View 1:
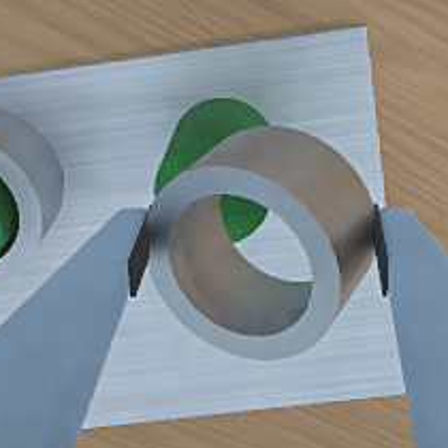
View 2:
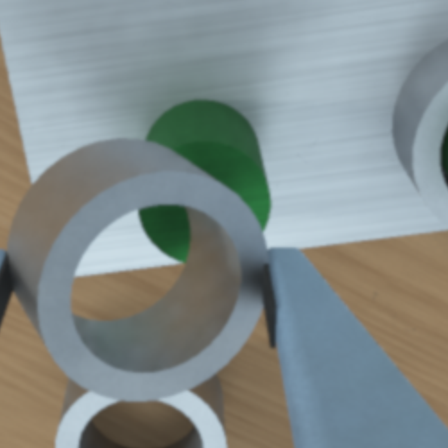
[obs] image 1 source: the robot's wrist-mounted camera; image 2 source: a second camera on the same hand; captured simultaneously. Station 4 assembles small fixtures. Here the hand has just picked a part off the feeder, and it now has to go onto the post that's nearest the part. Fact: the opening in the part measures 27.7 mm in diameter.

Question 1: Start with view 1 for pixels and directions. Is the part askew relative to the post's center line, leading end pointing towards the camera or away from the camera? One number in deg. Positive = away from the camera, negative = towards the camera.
-6

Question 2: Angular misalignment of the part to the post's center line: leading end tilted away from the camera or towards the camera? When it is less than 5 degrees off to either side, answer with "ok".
towards

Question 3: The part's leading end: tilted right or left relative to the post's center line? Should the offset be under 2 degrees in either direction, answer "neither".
right

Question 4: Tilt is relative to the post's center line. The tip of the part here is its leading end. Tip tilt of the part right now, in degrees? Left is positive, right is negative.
-21°

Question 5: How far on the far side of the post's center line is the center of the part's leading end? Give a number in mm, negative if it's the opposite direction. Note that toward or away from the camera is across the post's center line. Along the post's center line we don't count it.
-3.8

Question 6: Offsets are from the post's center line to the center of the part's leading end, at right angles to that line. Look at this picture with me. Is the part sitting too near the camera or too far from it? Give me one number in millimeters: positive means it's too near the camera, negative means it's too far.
+3.8 mm

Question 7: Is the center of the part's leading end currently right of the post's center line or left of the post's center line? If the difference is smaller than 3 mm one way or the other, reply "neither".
right

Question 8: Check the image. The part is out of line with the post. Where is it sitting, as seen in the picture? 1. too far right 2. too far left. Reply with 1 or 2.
1
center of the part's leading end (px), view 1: [284, 218]
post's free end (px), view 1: [212, 193]
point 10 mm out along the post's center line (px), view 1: [207, 213]
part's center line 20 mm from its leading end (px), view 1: [239, 266]
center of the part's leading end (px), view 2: [115, 245]
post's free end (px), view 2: [204, 205]
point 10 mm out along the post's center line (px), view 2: [205, 226]
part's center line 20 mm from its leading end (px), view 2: [157, 289]
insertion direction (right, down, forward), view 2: [0.02, -0.41, 0.91]
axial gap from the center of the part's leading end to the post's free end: 15.4 mm
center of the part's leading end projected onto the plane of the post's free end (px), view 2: [120, 212]
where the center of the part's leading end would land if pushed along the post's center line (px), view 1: [286, 187]

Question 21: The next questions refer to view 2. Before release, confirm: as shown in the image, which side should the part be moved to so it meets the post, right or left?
Right
